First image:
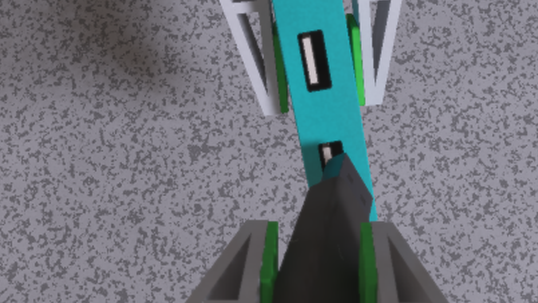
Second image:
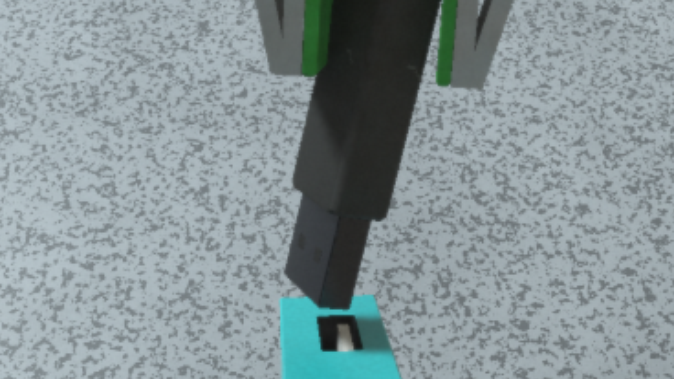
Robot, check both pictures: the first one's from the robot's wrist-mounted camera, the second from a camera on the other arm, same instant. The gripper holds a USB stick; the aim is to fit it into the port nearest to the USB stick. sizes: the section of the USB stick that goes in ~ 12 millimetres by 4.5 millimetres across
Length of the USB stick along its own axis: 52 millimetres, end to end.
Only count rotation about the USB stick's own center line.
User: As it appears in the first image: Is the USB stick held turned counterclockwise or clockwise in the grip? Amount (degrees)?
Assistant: 30 deg counterclockwise
